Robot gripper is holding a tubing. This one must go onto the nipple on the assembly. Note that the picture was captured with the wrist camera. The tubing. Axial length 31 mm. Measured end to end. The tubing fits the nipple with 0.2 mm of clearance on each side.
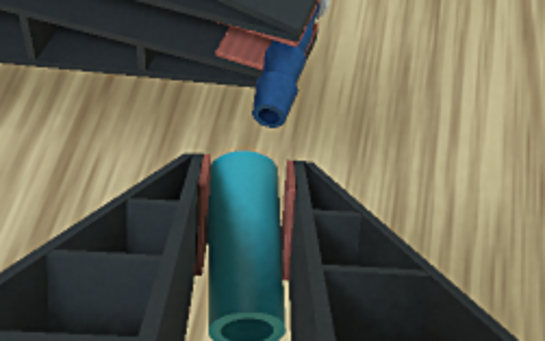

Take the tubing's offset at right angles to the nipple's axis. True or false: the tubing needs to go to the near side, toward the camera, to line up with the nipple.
True

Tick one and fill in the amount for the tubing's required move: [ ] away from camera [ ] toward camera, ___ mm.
Toward camera, 1.2 mm

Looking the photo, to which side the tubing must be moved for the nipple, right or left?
Right

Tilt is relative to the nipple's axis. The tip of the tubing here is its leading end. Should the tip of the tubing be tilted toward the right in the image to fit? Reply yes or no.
yes

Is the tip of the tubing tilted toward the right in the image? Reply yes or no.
no

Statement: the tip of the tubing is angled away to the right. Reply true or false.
false
